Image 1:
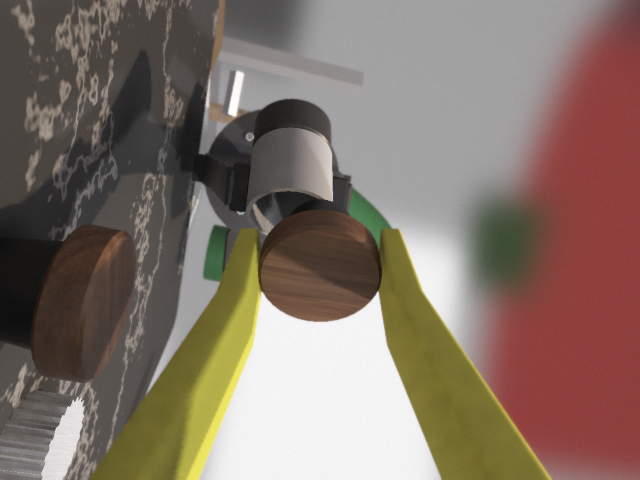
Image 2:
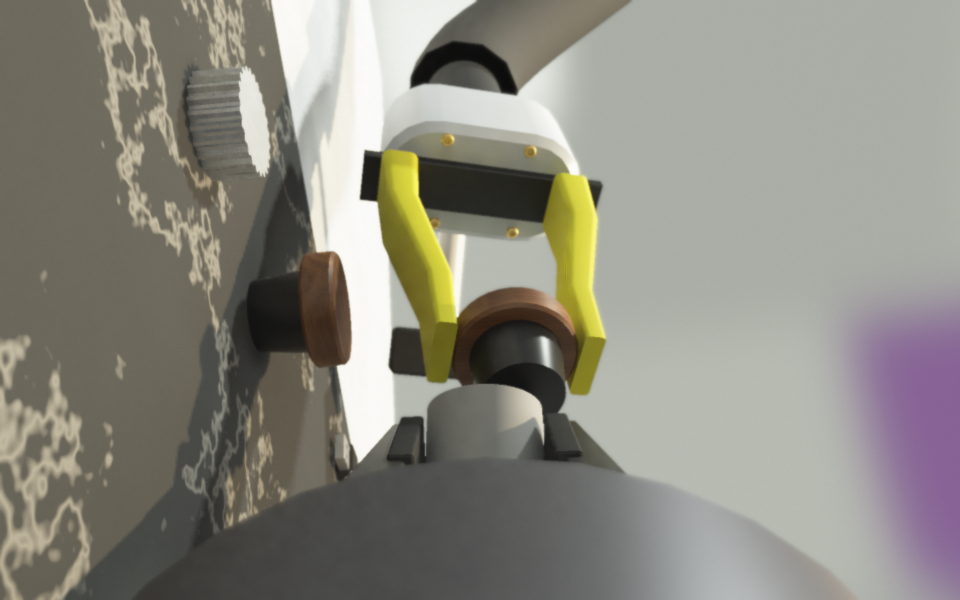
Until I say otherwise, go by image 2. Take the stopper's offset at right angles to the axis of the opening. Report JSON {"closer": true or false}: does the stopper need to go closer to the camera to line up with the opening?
{"closer": true}

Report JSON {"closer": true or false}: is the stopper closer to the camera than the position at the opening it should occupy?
{"closer": false}

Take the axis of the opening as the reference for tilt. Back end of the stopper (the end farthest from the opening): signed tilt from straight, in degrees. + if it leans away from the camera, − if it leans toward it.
22°

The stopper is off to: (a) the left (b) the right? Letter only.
b

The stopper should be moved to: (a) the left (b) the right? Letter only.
a

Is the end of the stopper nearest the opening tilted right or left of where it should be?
right
